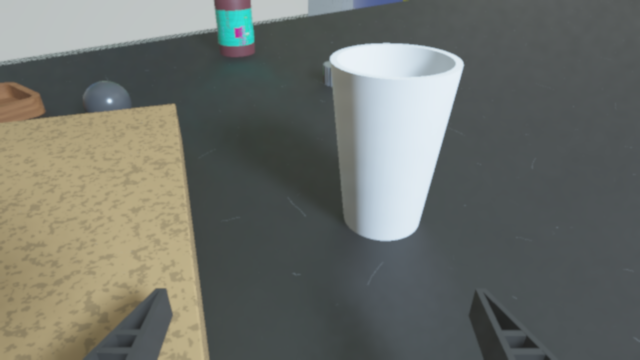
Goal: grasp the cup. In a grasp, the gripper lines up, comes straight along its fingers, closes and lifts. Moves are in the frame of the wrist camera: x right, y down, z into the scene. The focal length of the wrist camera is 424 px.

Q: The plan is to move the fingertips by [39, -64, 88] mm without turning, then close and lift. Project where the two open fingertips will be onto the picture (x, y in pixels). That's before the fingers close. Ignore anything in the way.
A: [297, 139] and [486, 139]

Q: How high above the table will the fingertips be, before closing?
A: 59 mm

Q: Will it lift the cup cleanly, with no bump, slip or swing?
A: Yes
